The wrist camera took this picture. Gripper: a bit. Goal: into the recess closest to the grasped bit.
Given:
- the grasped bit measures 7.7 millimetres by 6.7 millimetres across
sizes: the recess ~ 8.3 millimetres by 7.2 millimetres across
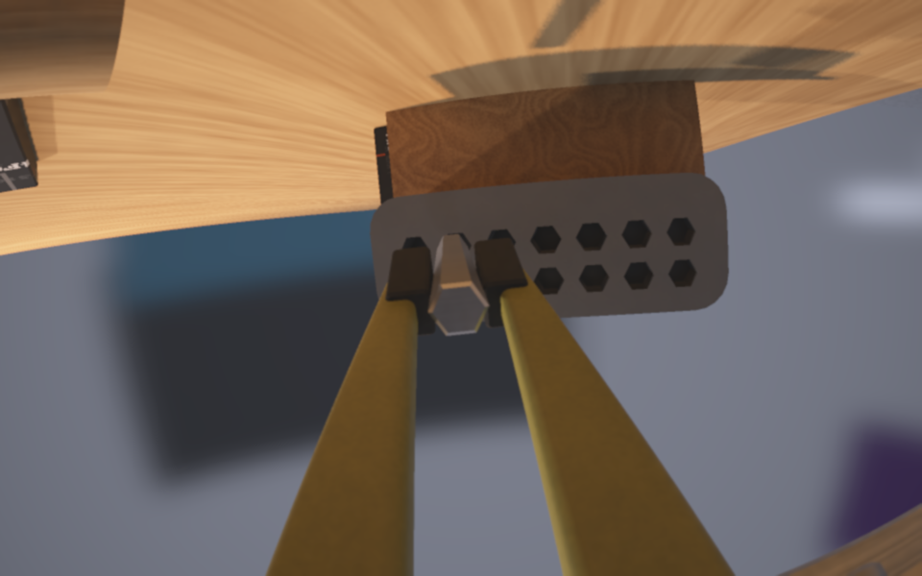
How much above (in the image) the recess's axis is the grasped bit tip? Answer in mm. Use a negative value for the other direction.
1

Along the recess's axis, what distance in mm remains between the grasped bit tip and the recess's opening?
Hard to tell from nearly end-on: probably 0 to 13 mm. A look from the side would settle it.

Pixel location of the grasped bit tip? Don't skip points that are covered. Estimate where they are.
(452, 247)

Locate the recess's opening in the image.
(456, 246)

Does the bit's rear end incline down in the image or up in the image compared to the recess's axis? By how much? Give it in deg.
1° down

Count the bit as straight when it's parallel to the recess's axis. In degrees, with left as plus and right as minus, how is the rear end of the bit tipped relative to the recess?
-15°

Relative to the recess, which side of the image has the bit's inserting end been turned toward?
Left

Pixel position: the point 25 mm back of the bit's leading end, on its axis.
(453, 263)

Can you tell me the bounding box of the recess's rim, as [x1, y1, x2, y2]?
[442, 232, 470, 260]

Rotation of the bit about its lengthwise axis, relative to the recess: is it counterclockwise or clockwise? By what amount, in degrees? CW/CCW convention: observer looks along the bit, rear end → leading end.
0°

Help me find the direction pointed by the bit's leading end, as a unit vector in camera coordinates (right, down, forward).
[-0.03, -0.20, 0.98]

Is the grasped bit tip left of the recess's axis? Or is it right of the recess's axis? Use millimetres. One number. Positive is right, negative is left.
1

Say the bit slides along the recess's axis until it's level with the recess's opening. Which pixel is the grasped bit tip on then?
(459, 244)
